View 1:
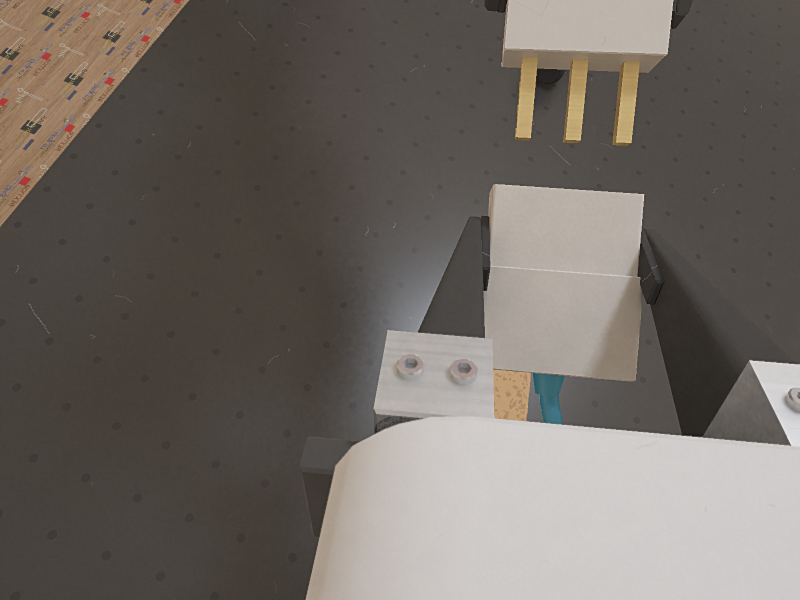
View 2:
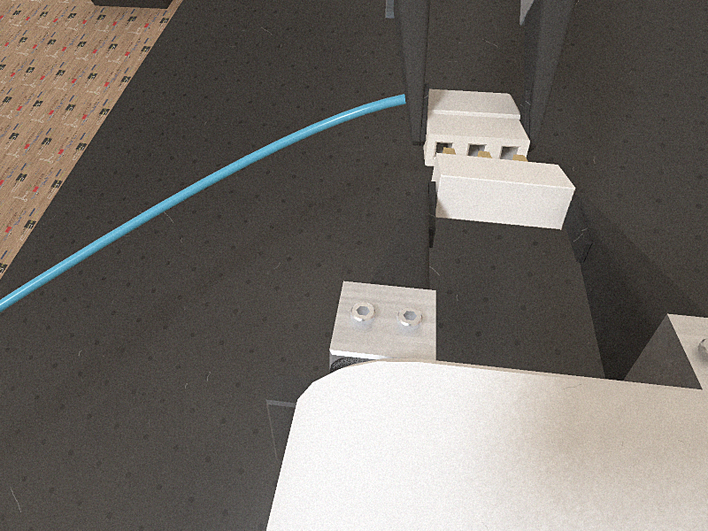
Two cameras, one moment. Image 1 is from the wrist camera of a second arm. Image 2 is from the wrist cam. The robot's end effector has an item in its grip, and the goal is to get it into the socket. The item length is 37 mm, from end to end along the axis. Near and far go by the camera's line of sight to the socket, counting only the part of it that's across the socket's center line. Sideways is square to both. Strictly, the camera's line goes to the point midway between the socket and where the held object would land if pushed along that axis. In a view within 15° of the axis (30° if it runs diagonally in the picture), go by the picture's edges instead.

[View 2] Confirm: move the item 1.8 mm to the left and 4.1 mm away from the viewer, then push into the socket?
No. Swing the item's rear end 2 degrees to the left and 4 degrees away from the viewer, pivoting on its leading end. Turn it 2 degrees anticlockwise, as seen from its rear end. Then make that move, and push it straight in.
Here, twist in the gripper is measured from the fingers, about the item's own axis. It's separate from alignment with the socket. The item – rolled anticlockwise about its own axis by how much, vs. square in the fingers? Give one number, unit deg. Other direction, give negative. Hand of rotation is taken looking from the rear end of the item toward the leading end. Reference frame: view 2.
-2
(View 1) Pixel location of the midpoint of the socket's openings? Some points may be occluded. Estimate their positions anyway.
[563, 193]
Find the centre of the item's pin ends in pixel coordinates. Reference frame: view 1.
[571, 141]
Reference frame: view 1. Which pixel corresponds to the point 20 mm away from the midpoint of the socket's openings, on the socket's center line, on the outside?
[569, 115]
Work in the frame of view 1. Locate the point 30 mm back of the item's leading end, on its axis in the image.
[583, 15]
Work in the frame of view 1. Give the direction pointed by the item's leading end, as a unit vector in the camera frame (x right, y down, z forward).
[-0.07, 0.99, 0.09]
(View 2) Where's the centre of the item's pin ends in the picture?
[482, 156]
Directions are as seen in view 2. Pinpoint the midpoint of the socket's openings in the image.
[476, 153]
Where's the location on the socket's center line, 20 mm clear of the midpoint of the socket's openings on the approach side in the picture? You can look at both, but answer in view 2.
[483, 178]
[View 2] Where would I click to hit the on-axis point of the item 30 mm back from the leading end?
[498, 193]
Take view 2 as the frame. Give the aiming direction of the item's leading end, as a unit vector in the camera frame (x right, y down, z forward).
[0.05, -0.54, 0.84]
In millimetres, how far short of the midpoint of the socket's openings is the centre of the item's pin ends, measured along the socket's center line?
12.1 mm
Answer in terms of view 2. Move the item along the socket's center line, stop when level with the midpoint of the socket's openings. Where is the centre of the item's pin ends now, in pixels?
[478, 141]
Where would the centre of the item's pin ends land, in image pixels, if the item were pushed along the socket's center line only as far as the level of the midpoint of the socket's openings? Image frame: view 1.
[567, 190]
